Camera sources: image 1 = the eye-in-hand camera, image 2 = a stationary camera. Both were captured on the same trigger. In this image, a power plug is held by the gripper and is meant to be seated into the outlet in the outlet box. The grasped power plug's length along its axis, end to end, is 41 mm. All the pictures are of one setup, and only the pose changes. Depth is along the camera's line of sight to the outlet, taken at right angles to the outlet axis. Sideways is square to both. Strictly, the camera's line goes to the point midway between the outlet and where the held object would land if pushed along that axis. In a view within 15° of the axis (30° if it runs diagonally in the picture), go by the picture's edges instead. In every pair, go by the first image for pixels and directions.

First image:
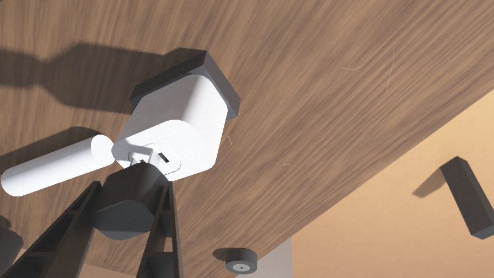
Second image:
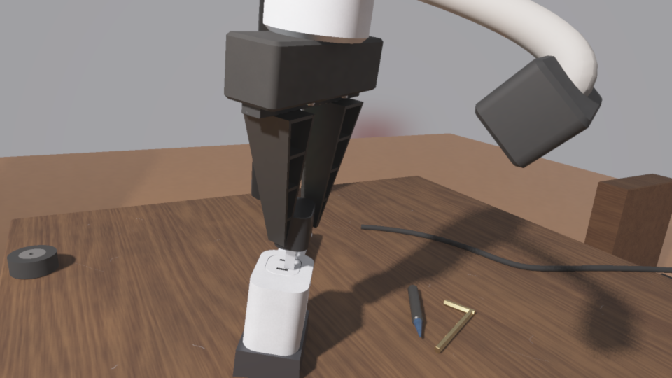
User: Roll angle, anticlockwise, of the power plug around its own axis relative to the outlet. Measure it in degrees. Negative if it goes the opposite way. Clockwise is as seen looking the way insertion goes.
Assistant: -1
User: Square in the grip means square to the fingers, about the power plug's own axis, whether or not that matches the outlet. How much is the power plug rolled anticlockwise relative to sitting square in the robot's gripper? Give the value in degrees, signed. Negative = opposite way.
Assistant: 27
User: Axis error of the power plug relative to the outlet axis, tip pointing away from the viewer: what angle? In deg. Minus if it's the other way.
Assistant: 4
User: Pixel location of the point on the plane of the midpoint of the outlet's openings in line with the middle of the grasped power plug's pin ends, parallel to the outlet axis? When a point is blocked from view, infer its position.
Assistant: (147, 156)
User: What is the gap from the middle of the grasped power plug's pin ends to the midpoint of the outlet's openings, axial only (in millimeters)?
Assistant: 1.3 mm

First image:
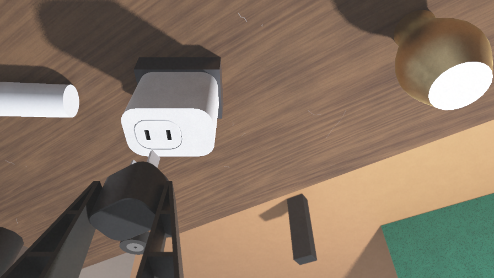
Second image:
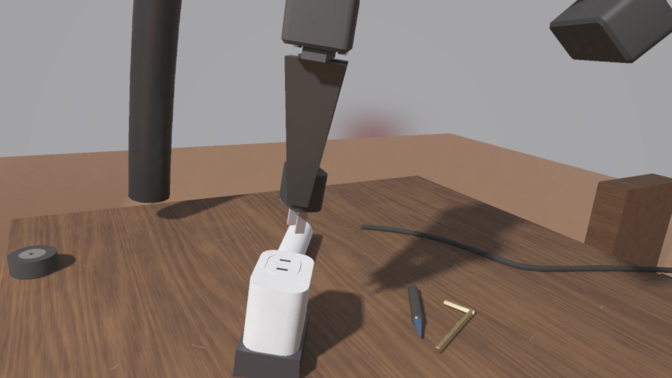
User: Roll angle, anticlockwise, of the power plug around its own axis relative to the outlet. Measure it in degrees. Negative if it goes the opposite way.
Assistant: 30
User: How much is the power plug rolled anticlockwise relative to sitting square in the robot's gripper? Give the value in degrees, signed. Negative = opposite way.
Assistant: 30
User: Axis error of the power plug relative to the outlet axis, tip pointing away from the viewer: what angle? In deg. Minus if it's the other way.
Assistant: 2
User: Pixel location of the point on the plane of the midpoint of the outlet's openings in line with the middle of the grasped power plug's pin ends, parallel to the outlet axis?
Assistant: (156, 129)
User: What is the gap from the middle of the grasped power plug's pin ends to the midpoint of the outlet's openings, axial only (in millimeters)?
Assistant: 25.7 mm
